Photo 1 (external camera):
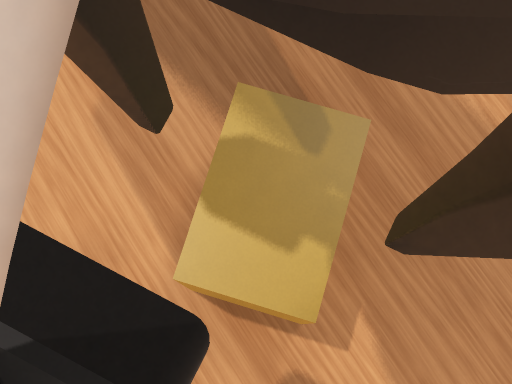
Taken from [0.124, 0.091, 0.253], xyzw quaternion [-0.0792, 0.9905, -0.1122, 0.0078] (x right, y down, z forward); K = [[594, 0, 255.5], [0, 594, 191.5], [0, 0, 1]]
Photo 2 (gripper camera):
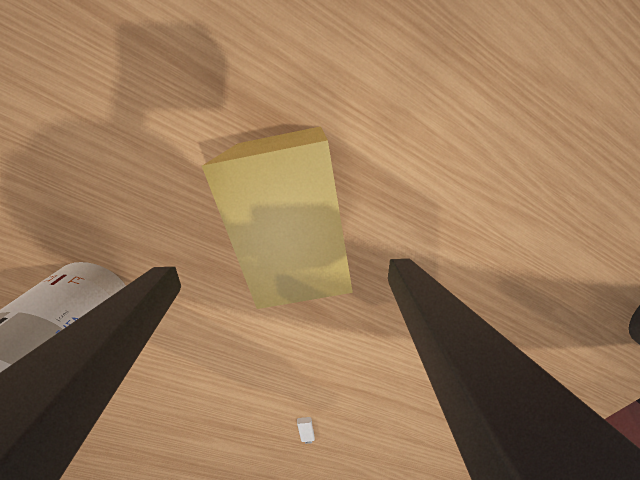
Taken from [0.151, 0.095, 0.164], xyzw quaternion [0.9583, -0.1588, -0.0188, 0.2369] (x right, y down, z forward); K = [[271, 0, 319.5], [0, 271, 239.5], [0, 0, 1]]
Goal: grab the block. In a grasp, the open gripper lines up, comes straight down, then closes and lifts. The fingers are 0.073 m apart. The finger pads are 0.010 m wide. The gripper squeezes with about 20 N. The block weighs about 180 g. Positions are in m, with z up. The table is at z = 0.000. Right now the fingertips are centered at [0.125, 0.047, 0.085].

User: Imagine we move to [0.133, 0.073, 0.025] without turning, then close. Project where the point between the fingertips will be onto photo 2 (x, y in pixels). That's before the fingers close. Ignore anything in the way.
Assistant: [289, 158]

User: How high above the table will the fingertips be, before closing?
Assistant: 0.025 m

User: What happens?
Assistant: It's held firmly, and lifts cleanly.

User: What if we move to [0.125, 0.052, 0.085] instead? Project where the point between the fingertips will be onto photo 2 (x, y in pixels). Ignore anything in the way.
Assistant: [279, 261]

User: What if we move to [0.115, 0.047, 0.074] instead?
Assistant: [262, 264]

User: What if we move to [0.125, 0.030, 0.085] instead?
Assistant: [301, 307]

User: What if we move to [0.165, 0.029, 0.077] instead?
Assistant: [399, 268]
